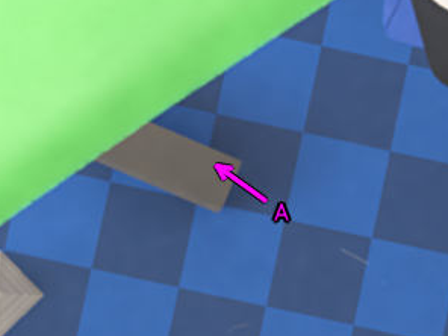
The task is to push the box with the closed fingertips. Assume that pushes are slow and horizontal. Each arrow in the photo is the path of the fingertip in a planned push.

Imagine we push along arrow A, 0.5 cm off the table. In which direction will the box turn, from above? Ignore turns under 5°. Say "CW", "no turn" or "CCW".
CCW
